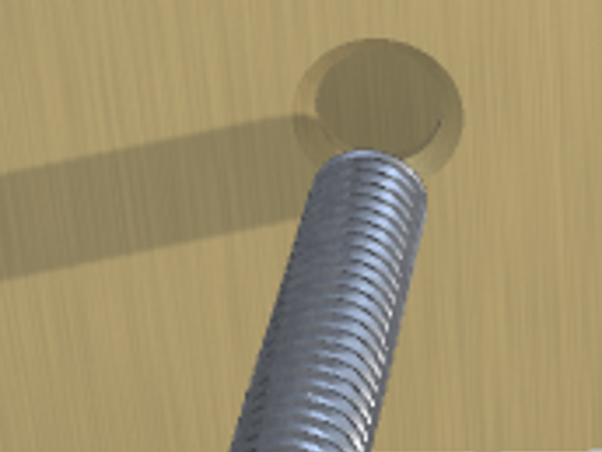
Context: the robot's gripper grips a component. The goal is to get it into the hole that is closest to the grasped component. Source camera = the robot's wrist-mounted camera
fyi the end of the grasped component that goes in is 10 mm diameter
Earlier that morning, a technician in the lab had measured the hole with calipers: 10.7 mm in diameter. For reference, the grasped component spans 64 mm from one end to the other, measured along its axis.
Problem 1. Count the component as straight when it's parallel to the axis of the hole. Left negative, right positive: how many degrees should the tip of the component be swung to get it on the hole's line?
-3°
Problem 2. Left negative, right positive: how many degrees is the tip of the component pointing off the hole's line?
3°
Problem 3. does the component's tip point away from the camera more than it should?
no
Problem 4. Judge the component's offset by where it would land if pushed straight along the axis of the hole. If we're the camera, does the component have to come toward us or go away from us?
toward us
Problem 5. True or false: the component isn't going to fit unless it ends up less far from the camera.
True
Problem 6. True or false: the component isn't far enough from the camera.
False
